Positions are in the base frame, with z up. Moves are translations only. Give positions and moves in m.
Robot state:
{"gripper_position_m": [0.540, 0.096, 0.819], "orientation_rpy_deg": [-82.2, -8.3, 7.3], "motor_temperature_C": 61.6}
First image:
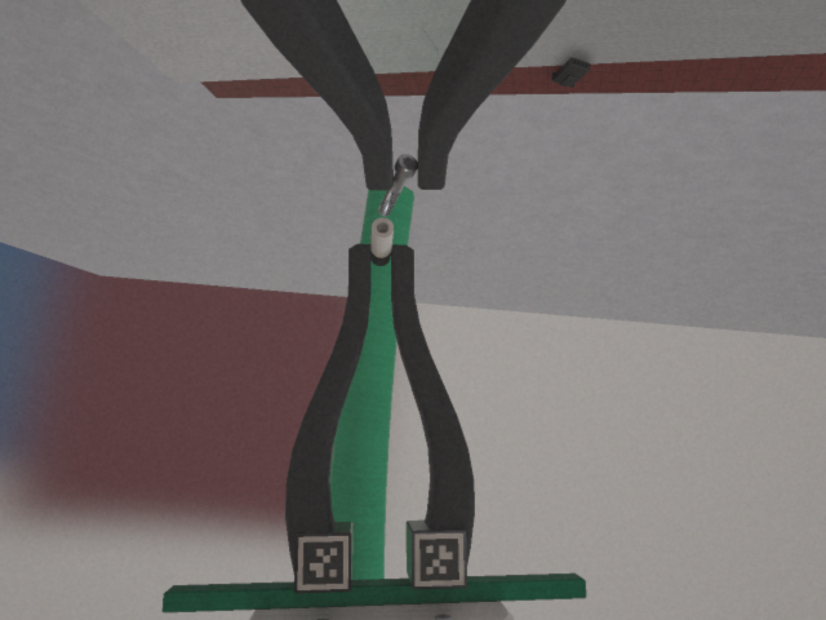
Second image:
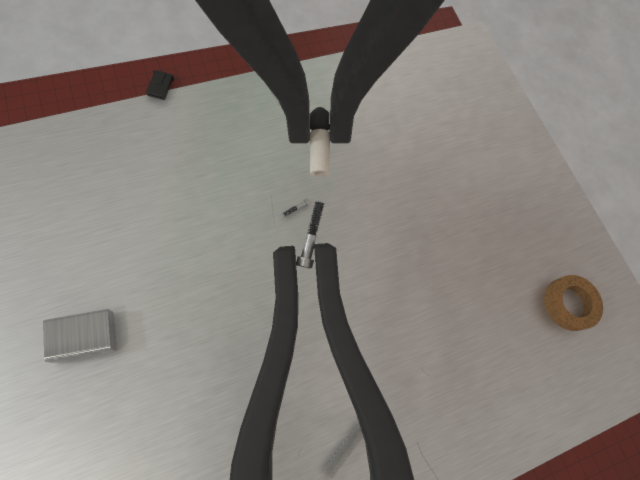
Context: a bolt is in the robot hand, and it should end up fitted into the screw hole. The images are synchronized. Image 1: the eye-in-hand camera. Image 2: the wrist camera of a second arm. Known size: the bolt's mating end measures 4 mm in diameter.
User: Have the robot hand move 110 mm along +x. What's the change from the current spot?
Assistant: [0.110, 0.000, 0.000]
